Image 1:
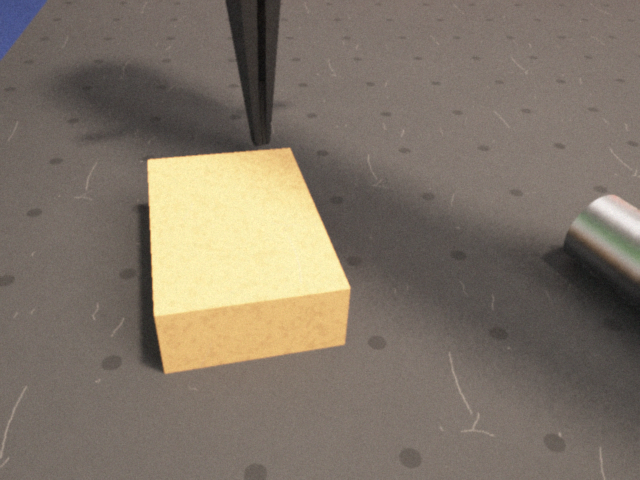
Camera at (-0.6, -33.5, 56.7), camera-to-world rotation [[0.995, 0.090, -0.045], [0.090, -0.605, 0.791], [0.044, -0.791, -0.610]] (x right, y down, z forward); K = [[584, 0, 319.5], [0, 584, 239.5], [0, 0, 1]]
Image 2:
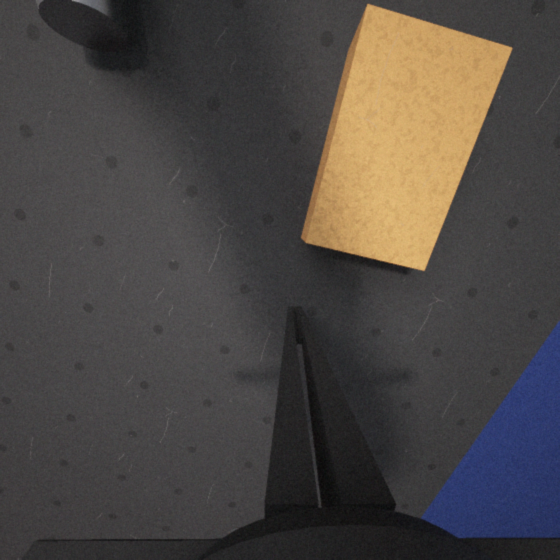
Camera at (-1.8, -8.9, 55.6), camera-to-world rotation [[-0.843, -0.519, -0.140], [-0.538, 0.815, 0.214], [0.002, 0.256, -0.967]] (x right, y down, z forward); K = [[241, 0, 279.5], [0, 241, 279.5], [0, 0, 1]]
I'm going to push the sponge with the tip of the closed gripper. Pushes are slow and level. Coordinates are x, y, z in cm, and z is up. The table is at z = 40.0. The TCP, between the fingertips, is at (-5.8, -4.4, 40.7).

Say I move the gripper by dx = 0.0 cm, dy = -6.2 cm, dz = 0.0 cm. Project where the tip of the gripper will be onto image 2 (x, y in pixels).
(351, 228)

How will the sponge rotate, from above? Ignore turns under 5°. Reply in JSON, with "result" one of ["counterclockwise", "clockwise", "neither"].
{"result": "neither"}

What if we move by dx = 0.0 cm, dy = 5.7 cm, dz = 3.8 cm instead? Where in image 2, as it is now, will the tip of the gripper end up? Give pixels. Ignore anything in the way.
(243, 413)

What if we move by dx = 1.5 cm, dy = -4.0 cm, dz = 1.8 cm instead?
(314, 249)

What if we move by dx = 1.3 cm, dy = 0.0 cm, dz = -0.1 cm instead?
(277, 299)
